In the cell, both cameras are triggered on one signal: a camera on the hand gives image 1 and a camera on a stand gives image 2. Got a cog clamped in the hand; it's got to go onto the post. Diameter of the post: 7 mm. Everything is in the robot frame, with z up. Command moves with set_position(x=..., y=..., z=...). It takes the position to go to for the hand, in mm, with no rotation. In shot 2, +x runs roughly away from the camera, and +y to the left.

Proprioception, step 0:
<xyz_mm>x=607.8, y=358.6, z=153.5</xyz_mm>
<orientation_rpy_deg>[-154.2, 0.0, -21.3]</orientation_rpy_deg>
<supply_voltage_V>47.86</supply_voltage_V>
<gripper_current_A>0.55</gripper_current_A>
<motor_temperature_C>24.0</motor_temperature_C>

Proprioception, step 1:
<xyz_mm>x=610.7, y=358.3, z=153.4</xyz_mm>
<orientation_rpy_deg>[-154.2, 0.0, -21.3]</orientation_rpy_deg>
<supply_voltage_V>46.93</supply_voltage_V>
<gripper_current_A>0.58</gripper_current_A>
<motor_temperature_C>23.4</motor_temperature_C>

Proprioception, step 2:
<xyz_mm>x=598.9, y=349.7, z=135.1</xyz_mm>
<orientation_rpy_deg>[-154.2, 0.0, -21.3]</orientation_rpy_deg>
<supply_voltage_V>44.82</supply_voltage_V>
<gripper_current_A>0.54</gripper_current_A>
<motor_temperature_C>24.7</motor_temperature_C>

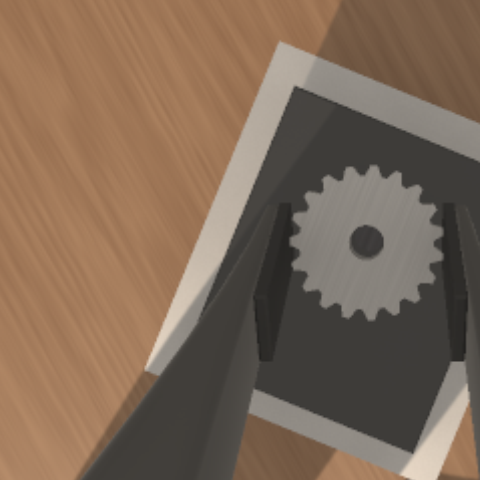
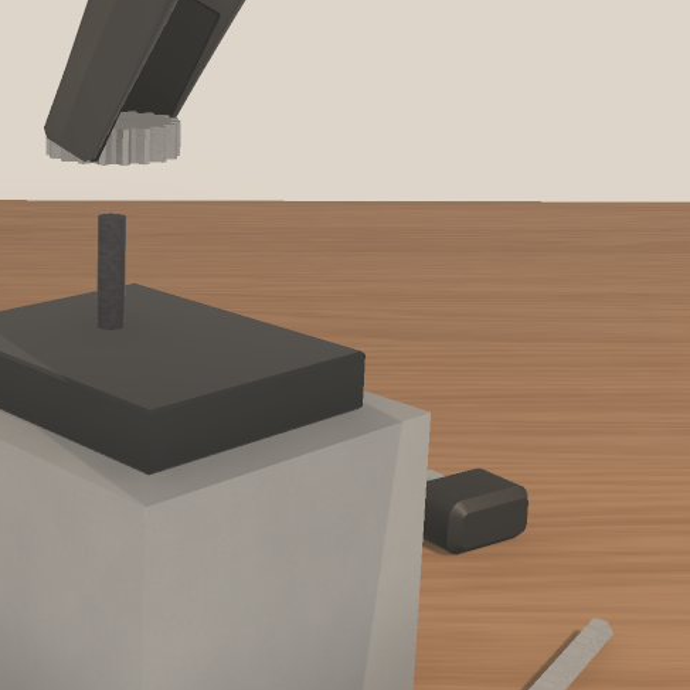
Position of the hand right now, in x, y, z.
x=598.9, y=349.7, z=135.1

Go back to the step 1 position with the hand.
set_position(x=610.7, y=358.3, z=153.4)
